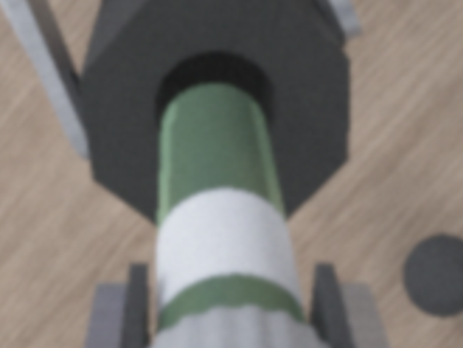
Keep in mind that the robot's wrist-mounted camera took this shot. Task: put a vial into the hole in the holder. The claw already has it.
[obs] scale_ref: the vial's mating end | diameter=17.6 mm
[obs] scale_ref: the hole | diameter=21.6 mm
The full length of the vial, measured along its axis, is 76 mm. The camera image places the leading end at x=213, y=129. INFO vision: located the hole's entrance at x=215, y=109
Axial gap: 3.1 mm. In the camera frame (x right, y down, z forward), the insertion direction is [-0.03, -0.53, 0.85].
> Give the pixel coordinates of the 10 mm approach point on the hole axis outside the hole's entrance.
x=219, y=132

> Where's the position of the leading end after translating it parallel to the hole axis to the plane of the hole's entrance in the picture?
x=212, y=122

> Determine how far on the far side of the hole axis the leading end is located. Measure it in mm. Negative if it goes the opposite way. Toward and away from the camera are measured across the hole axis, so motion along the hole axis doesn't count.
2

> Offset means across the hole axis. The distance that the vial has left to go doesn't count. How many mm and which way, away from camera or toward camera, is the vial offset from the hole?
2 mm away from the camera.

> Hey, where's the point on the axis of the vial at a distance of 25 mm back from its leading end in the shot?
x=220, y=201

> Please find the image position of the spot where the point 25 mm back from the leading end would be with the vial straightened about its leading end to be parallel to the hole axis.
x=222, y=196

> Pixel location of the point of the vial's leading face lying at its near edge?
x=207, y=87

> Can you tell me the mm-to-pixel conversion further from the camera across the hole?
5.3

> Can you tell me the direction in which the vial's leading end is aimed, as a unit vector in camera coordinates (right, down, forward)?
[-0.02, -0.55, 0.83]

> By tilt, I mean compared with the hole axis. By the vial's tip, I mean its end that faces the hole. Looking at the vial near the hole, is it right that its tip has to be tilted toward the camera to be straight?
No

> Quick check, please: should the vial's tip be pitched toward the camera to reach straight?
No

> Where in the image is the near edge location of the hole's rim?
x=207, y=51

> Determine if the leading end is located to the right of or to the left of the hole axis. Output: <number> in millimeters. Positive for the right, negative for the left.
-1

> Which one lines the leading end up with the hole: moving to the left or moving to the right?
right
